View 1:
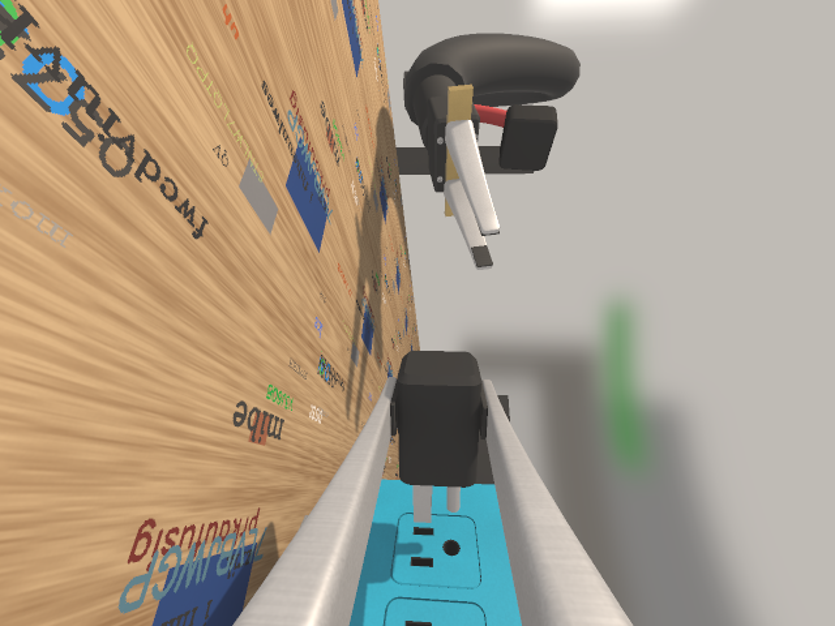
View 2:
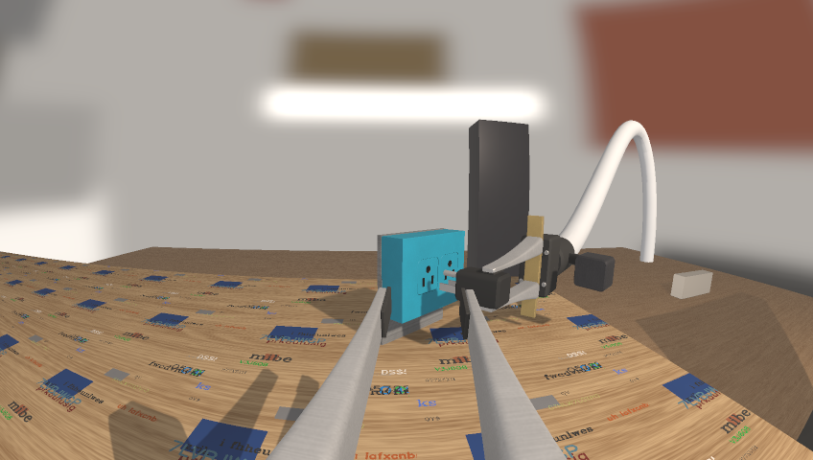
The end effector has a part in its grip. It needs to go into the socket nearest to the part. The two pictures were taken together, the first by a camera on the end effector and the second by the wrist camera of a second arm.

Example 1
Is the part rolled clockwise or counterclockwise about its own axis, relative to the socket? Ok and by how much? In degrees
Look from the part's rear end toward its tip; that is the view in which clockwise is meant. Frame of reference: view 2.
0°

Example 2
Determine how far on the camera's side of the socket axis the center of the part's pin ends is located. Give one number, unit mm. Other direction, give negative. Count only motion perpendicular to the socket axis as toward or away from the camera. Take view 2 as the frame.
0

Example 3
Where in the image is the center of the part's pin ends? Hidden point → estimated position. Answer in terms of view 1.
(437, 507)

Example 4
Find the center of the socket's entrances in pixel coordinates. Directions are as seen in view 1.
(436, 546)

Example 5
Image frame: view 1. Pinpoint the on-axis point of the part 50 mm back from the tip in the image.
(438, 386)

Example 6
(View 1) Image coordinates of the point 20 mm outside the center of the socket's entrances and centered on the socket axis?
(436, 504)

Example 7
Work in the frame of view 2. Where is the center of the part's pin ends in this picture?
(444, 279)

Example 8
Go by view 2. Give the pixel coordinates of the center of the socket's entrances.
(428, 275)

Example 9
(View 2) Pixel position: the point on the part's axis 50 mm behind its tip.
(495, 289)

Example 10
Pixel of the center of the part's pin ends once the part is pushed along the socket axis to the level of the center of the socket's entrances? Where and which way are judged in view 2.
(427, 275)

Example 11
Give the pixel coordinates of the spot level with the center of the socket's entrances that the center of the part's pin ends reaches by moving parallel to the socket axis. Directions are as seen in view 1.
(436, 545)

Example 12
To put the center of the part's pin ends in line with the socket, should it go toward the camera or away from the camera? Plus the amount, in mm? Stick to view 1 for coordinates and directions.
0 mm
